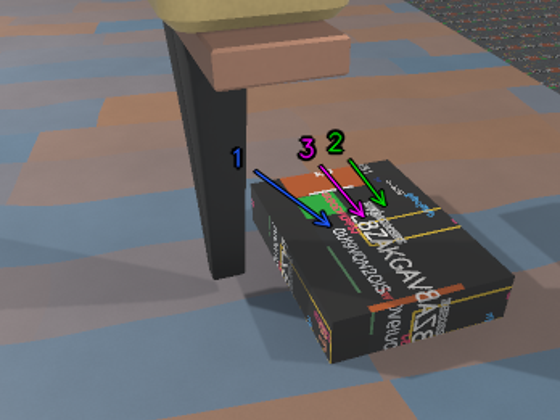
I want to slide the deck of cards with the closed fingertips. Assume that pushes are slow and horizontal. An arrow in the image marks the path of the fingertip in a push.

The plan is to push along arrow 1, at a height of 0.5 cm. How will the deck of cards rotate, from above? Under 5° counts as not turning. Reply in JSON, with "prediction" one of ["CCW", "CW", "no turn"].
{"prediction": "no turn"}
